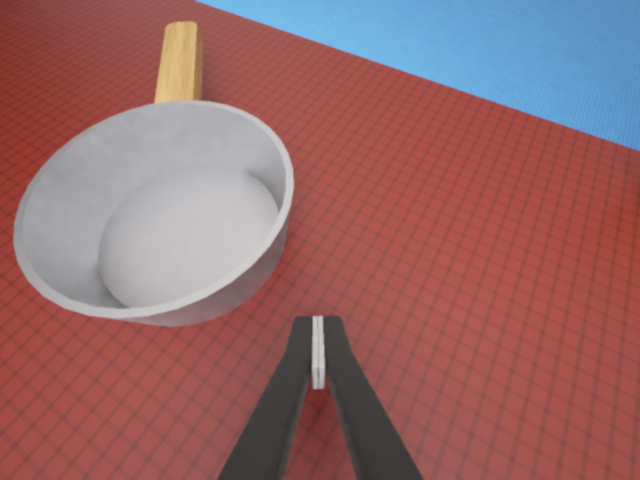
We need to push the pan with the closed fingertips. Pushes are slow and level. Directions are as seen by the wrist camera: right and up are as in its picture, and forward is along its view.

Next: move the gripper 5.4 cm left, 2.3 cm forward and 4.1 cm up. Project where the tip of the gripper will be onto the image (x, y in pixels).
(217, 236)

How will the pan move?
It slides along with almost no turn.

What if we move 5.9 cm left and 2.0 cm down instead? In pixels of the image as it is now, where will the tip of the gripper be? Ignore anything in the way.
(190, 367)

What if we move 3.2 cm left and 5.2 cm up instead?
(248, 213)
